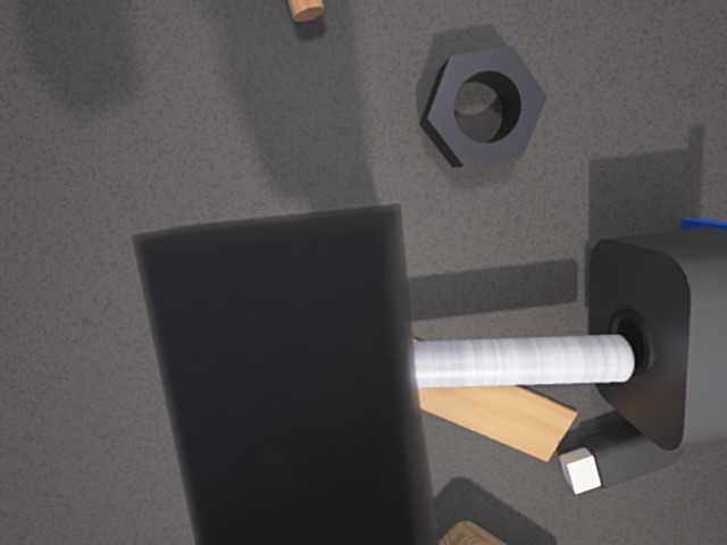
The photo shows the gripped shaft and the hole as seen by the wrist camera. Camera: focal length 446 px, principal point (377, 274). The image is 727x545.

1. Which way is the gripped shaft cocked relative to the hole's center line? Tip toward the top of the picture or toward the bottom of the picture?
down
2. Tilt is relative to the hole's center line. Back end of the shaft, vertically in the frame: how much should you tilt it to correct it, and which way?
5°, down
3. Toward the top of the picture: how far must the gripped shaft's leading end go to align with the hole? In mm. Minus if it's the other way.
+4.7
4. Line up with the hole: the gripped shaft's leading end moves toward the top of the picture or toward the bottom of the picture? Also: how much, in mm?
up, 4.7 mm
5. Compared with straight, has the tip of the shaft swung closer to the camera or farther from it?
closer
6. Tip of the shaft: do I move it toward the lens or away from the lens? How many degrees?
Away from the lens, 3°
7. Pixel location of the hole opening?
(627, 342)
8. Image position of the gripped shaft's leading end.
(623, 357)
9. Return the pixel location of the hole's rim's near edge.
(641, 339)
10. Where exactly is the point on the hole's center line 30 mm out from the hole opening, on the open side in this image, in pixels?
(536, 353)
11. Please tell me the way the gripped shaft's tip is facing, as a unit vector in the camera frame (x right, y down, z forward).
[1.00, -0.04, -0.03]
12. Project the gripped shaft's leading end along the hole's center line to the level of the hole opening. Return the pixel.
(633, 356)
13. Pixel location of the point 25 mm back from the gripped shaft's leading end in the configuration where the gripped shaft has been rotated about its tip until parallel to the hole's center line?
(546, 367)
